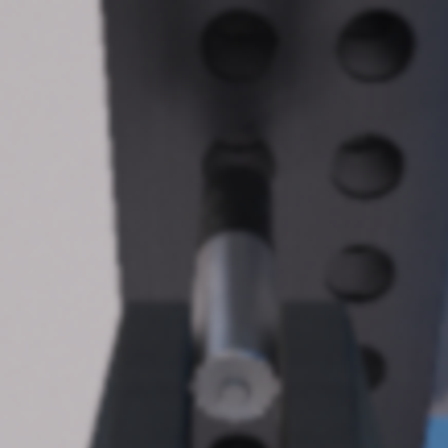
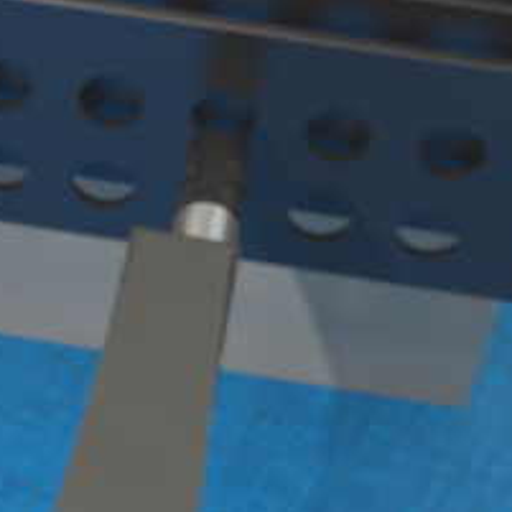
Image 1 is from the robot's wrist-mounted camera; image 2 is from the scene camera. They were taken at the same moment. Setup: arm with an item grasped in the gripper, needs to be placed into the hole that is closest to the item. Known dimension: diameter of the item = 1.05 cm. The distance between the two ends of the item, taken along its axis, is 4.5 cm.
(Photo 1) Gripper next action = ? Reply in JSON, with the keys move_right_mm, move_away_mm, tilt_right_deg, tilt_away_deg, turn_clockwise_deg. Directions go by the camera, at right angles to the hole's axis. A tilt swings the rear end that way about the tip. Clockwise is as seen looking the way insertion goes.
{"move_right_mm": 0.3, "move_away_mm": 0.2, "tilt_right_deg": 0, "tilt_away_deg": 0, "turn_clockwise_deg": 0}
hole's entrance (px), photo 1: (238, 167)
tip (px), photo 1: (236, 193)
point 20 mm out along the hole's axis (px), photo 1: (239, 240)
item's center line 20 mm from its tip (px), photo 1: (235, 272)
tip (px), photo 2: (219, 150)
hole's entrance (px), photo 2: (223, 119)
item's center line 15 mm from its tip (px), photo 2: (208, 212)
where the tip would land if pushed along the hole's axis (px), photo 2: (225, 118)
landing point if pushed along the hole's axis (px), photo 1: (236, 166)
